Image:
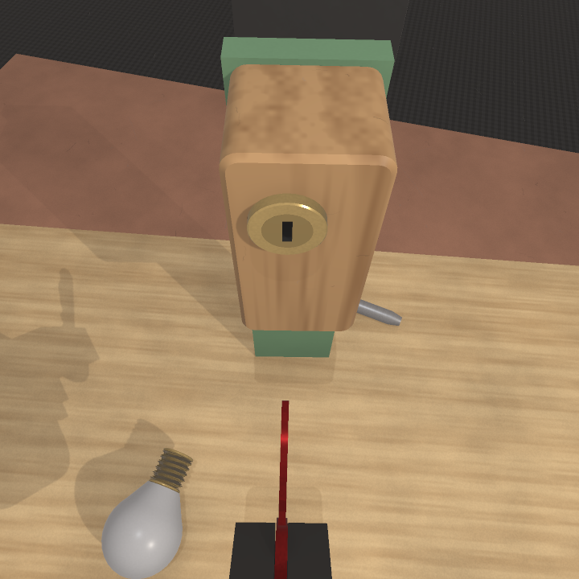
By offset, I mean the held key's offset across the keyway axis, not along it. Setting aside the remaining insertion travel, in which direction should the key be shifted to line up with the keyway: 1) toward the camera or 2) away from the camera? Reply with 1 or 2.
1

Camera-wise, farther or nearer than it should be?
Farther

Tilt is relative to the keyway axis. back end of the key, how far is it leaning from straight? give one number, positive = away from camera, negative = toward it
+21°
